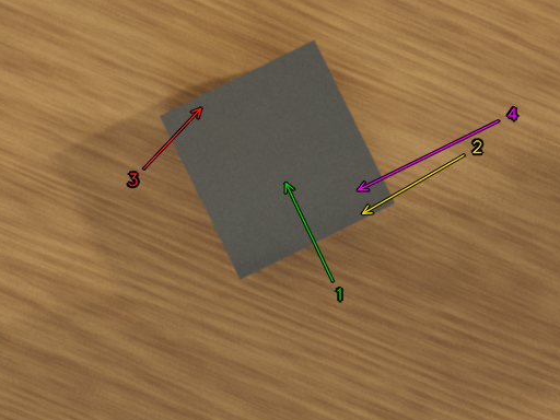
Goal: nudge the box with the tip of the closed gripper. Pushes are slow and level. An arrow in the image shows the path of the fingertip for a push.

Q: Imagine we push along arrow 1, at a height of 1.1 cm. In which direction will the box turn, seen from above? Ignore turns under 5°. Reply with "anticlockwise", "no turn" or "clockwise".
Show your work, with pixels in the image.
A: The push goes from (332, 281) to (285, 183).
In the image, it goes mostly up.
The center of mass is at (276, 160).
The push's line passes through the center of mass.
Pushing up, through the center of mass, slides it with almost no turn.
Answer: no turn
